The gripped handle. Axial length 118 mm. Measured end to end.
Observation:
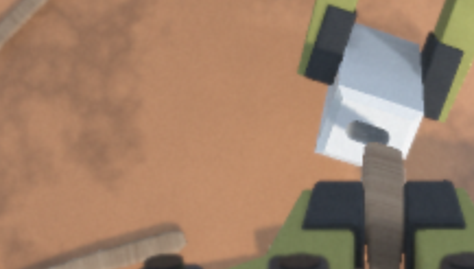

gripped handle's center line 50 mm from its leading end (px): [383, 218]
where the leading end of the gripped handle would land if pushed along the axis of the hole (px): [383, 136]

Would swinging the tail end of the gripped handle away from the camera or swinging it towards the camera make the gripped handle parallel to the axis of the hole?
away

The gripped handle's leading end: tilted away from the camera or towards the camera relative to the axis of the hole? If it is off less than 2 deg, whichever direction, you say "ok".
away
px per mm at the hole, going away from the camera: 3.9

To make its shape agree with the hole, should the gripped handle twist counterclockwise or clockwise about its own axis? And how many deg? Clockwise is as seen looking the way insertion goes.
clockwise, 4 deg
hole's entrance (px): [367, 134]
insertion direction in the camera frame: [0.01, -0.53, 0.85]
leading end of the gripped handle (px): [383, 149]

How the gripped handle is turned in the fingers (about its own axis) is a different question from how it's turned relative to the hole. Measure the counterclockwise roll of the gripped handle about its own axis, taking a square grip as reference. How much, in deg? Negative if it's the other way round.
-16
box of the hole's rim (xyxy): [345, 120, 389, 148]
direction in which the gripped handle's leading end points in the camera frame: [-0.01, -0.32, 0.95]
